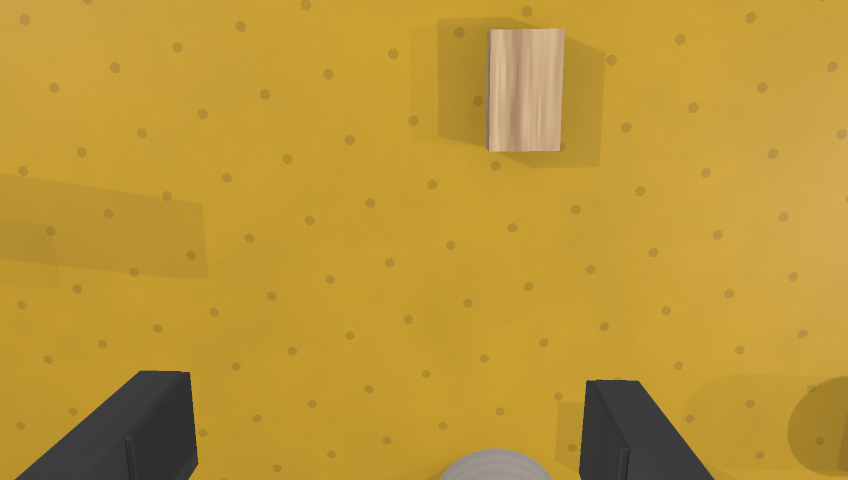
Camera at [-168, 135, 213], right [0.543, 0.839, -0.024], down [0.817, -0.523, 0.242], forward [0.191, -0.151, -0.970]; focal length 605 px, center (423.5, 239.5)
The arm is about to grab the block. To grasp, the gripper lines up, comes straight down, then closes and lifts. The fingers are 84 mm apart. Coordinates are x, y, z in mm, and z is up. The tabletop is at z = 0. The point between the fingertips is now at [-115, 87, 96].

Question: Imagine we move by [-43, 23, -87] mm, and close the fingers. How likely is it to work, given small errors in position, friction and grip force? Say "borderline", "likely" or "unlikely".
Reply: unlikely

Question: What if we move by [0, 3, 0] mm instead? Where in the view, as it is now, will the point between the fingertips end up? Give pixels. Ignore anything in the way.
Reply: [399, 415]

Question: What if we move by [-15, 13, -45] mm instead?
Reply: [407, 273]

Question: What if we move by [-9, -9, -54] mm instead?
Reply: [362, 319]

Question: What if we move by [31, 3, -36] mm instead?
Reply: [468, 434]
